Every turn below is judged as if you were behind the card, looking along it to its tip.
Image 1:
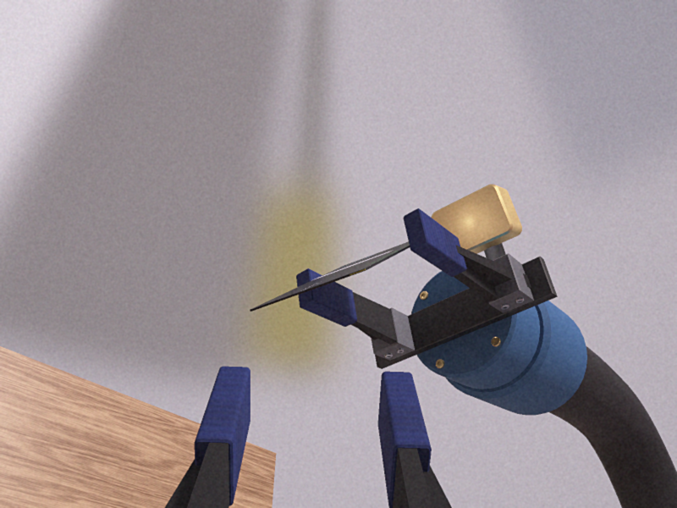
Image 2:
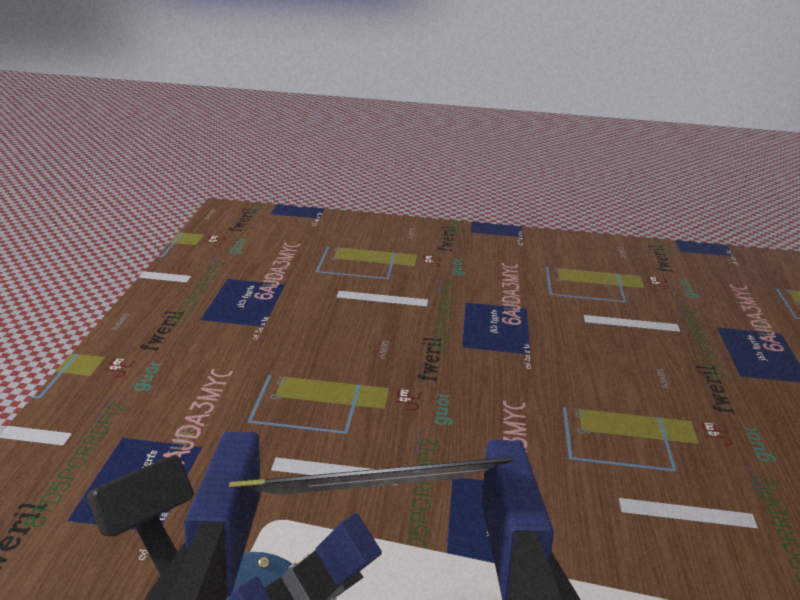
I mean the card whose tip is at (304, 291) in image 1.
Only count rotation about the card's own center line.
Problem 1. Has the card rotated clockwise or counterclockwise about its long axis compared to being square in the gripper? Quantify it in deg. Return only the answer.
counterclockwise, 7°
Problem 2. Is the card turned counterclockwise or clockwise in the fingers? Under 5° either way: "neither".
counterclockwise
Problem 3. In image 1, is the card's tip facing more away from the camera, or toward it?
toward
